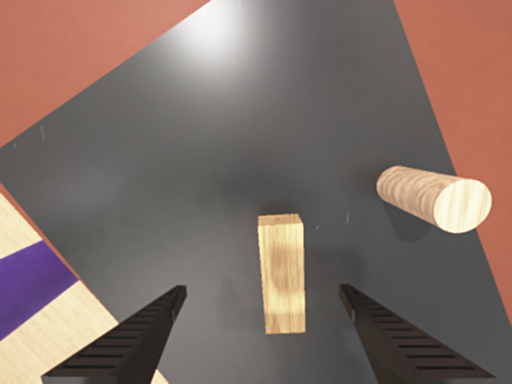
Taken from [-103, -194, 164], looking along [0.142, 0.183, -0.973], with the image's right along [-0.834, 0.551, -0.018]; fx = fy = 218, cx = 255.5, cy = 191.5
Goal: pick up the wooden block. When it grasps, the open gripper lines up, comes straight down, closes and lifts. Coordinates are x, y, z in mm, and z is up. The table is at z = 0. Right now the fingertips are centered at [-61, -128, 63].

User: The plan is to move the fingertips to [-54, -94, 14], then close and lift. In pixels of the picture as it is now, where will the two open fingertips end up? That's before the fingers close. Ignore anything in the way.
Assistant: [226, 284] and [329, 283]

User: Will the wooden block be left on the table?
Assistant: No.

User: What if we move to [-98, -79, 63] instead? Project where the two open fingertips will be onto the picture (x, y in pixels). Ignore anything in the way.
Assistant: [292, 324] and [440, 323]

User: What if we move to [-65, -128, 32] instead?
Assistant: [205, 257] and [326, 256]

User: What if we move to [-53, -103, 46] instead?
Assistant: [209, 307] and [337, 307]
